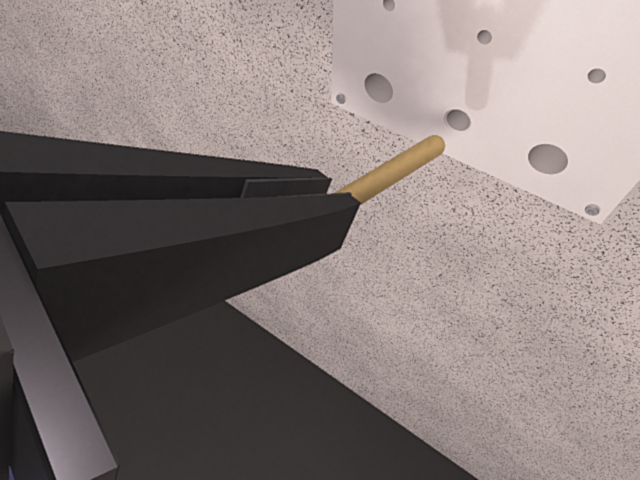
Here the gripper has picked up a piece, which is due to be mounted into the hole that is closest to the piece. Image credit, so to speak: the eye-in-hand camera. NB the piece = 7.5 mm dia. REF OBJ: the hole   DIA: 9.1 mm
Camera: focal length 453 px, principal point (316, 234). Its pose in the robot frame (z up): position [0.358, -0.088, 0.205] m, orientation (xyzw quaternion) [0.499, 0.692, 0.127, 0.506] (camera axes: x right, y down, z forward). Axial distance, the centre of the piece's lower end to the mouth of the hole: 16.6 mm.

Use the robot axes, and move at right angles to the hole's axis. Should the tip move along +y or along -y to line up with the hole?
-y
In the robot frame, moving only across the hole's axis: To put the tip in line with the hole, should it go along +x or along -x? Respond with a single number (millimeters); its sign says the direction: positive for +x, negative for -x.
4
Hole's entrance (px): (457, 121)
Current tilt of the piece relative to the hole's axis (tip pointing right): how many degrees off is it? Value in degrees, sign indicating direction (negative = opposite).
16
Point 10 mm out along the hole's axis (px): (445, 137)
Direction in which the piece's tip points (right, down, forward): [0.78, -0.49, 0.39]
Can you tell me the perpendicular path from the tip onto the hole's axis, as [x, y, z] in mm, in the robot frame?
[3.7, -0.8, 0.0]
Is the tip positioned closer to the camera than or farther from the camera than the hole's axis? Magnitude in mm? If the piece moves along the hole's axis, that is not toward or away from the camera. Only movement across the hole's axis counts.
4 mm closer
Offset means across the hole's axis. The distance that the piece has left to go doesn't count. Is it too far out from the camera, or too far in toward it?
Too far in toward the camera, 4 mm.
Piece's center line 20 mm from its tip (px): (399, 167)
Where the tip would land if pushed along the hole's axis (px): (462, 114)
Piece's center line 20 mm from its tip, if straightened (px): (413, 178)
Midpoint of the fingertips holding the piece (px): (331, 208)
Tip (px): (441, 141)
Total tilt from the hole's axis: 16 deg
